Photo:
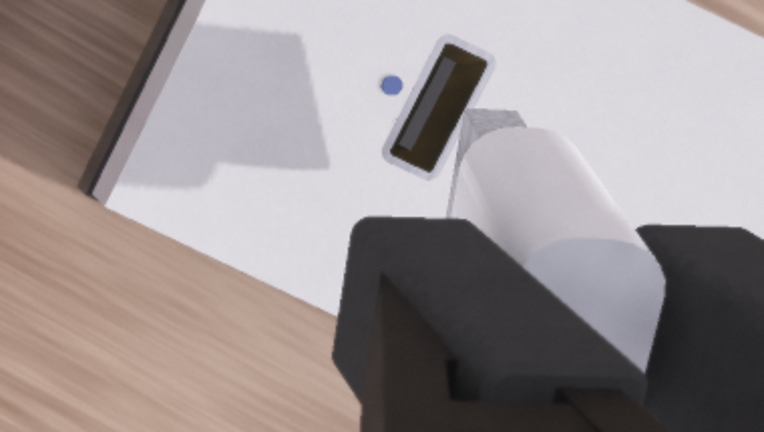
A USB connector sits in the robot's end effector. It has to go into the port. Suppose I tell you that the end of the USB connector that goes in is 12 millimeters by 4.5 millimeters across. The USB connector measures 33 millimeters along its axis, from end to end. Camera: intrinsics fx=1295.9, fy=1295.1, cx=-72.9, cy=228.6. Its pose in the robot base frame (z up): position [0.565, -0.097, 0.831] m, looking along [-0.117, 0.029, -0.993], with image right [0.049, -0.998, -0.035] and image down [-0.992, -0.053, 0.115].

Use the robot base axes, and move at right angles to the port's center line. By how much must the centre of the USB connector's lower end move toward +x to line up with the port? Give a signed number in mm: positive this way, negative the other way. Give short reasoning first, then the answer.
Move toward the bottom of the picture ≈ -5.5 mm, along [-1.00, 0.07, 0.00]
Move further from the camera ≈ 0.4 mm, along [-0.07, -1.00, 0.00]
x: -5.5 × -1.0 + 0.4 × -0.07 = 5.5 mm
Answer: 5.5

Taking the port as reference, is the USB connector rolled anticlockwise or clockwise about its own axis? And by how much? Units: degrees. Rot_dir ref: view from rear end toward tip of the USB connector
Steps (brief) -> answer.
Across its tip, its midline runs from (452, 170) to (506, 174)
Matched to the port, that would run from (456, 161) to (502, 183)
So it's rolled about 24° anticlockwise
Answer: Anticlockwise, 24°

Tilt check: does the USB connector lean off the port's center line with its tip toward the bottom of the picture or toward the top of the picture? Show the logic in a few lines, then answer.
Tip at (479, 172)
10 mm back along its center line: (502, 217)
If it were straight, that would be at (527, 181)
The difference has a component of 39.2 px toward the bottom of the picture
At about 12.32 px/mm, that's 39.2 / 12.32 = 3.2 mm
Its rear end leans asin(3.2 / 10) = 19° that way, so its tip points toward the top of the picture
Answer: Up

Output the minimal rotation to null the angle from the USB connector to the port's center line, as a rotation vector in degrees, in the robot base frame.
[9, 18, 0]

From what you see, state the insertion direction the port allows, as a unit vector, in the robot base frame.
[0.00, 0.00, -1.00]

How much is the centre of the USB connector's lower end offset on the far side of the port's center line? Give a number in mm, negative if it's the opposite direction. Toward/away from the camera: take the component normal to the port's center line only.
-0.4

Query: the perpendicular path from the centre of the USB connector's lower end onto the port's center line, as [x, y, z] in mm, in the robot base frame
[5.4, -0.8, 0.0]

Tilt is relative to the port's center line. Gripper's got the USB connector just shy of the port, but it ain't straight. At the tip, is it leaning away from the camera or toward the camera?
Away

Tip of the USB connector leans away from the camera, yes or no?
Yes

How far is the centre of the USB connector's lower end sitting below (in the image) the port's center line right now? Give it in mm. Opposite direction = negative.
5.5

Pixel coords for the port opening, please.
(438, 107)

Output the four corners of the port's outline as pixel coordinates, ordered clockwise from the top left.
(446, 41), (489, 61), (430, 173), (388, 153)

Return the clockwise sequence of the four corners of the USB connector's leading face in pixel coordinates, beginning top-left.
(463, 106), (518, 109), (494, 235), (442, 232)

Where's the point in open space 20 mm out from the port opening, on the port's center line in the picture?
(523, 113)

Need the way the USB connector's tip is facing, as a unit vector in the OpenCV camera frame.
[0.20, -0.41, 0.89]

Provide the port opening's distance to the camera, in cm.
13.8 cm

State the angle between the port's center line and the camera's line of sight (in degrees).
19°

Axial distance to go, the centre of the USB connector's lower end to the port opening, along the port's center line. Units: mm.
13.9 mm

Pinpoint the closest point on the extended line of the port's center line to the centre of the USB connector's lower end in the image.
(494, 111)

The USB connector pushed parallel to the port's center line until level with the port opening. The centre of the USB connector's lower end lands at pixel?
(425, 162)
